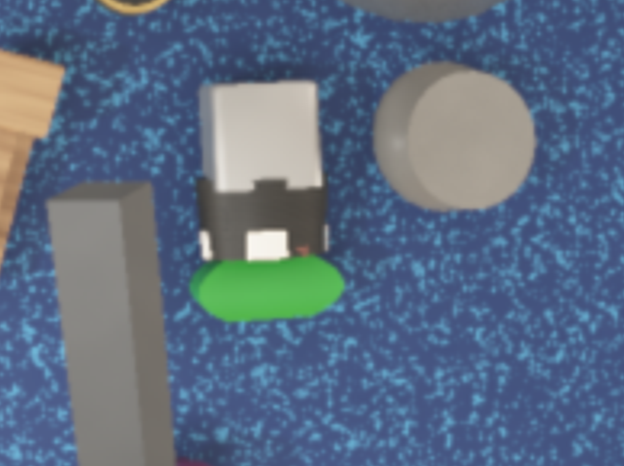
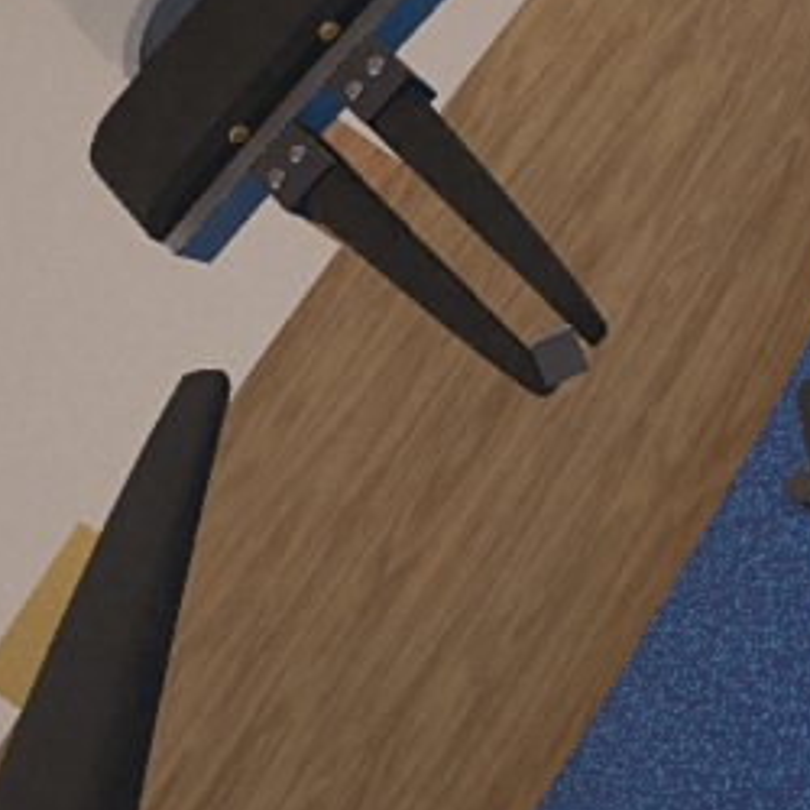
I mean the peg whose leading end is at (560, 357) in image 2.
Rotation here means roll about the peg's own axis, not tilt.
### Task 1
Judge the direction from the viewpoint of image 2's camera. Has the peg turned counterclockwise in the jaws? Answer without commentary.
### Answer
No
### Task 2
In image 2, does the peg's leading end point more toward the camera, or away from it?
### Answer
Toward
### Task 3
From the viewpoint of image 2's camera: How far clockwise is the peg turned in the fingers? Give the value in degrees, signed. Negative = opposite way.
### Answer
23
